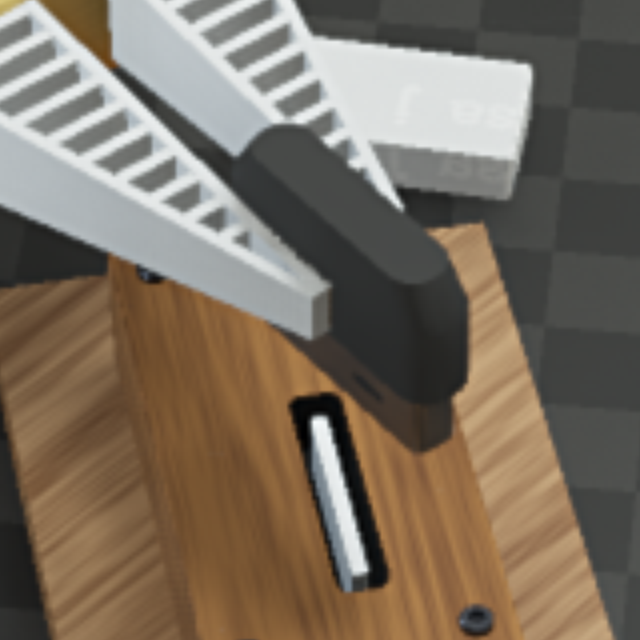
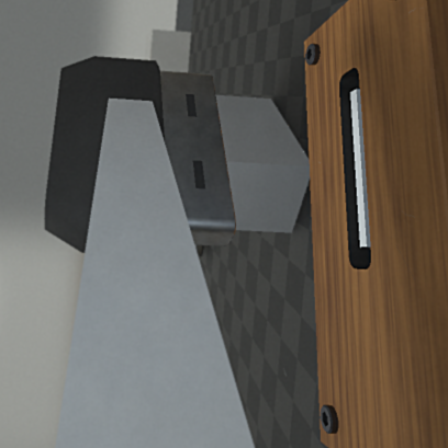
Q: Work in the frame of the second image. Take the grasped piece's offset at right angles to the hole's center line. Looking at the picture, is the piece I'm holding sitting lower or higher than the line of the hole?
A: higher

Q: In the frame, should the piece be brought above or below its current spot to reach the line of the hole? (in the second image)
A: Below

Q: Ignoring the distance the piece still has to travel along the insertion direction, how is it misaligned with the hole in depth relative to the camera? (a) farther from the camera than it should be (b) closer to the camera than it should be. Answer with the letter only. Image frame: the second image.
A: a
